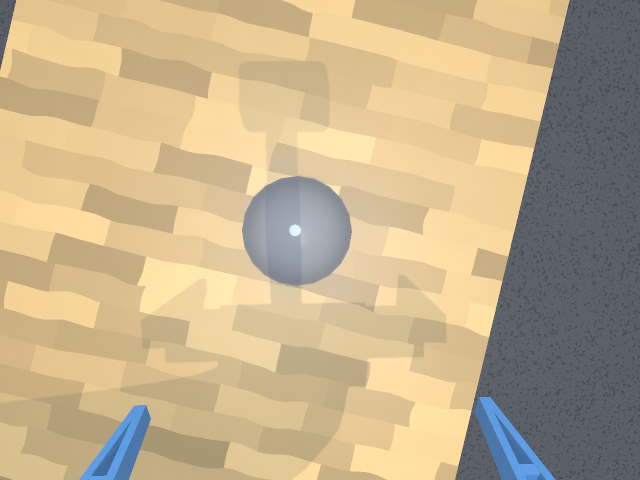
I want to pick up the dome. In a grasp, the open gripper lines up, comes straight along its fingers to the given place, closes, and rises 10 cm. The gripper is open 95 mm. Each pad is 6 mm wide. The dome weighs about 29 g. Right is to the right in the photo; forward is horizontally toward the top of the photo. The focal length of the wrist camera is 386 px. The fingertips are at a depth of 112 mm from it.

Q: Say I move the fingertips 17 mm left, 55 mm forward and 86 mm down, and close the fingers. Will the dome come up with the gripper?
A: Yes

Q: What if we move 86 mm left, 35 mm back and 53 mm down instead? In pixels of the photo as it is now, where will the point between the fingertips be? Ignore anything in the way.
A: (109, 436)

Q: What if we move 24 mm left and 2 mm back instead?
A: (231, 414)

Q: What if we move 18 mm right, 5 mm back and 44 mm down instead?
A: (356, 370)

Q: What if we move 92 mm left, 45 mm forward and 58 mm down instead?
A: (102, 247)
